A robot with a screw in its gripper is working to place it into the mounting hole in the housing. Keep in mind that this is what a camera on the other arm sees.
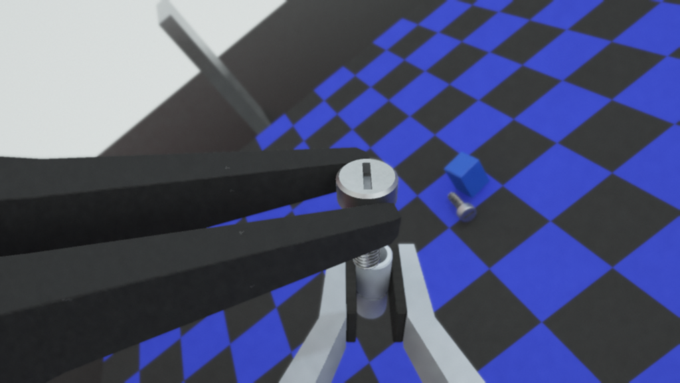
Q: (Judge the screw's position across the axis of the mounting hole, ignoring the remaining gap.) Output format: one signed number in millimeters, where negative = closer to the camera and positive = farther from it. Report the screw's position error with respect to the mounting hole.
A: -10.6

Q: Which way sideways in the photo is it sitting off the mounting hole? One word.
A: left

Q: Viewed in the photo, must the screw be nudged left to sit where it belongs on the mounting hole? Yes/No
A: No

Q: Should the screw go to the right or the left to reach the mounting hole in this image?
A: The right

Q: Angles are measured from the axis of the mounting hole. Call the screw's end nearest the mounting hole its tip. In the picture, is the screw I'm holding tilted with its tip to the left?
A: No

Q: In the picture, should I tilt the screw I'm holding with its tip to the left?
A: Yes

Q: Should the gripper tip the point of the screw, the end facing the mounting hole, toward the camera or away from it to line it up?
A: Away from it

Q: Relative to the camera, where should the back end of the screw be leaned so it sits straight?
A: Toward the camera

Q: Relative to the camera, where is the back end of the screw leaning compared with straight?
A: Away from the camera
